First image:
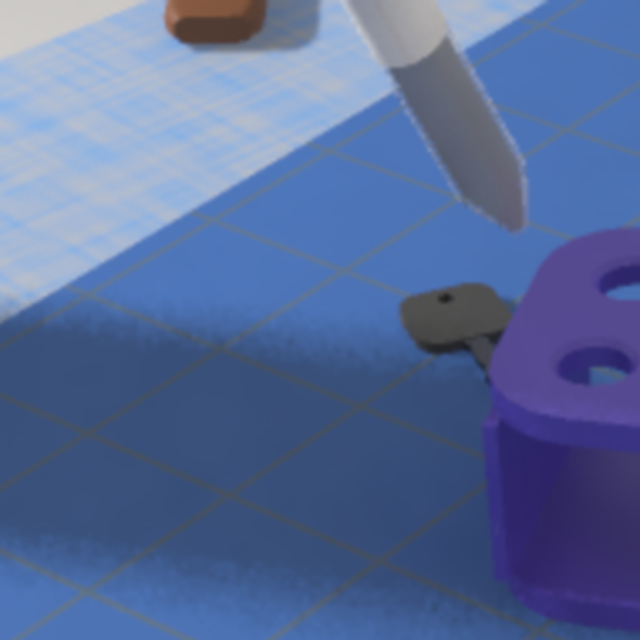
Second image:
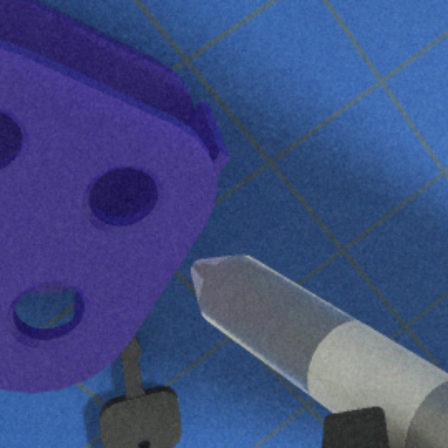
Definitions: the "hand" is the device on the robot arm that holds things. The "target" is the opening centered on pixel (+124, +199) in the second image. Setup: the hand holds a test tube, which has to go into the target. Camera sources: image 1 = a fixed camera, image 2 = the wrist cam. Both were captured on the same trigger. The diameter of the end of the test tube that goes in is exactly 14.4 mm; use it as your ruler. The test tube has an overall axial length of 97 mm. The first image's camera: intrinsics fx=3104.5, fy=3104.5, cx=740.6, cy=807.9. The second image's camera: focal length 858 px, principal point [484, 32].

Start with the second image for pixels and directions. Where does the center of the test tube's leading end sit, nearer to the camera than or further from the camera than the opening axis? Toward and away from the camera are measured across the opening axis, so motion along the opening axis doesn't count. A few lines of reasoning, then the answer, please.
The second image: leading end at [198, 267], opening at [124, 199]
The first image: leading end at [518, 228], opening at [594, 360]
Let g be the gap along the axis, d the offset away from the second image's camera, and s the offset to the right in the second image
s ≈ 12.6 mm
In the second image it looks 16.4 mm out along the axis: 0.45 g + 0.89 d - 0.06 s = 16.4
In the first image it looks 25.5 mm out along the axis: 0.85 g + 0.49 d - 0.2 s = 25.5
Solving: g = 30.8 mm, d = 3.7 mm
So: Further
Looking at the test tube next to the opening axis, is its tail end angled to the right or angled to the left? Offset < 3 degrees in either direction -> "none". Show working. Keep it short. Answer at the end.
Leading end at [198, 267]
50 mm back along its center line: [349, 367]
If it were straight, that would be at [237, 431]
The difference has a component of 124.7 px to the right
At about 6.33 px/mm, that's 124.7 / 6.33 = 19.7 mm
Its tail end leans asin(19.7 / 50) = 23° that way, so its leading end points to the left
So: Right
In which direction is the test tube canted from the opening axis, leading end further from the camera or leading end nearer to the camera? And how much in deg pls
Further, 3 degrees
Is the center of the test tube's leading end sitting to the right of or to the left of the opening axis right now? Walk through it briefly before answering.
Leading end at [198, 267], opening at [124, 199]
Gap along the axis ≈ 30.9 mm
Pushed straight in, it lands at [182, 200]
Its miss has a component of 57.5 px to the right
Scale that way ≈ 4.57 px/mm
Offset = 57.5 / 4.57 = 12.6 mm
So: Right
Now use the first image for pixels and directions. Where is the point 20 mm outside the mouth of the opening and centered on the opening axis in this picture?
[589, 271]
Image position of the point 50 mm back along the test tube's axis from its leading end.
[405, 30]
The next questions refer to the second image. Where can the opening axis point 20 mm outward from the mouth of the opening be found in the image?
[128, 242]
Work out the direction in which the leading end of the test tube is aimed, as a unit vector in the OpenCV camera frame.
[-0.74, -0.16, 0.66]
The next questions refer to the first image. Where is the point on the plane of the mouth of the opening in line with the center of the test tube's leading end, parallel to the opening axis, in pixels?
[528, 368]
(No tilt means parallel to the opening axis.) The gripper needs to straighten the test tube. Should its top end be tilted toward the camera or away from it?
away
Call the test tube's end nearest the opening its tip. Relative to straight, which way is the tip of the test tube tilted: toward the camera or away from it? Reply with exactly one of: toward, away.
away
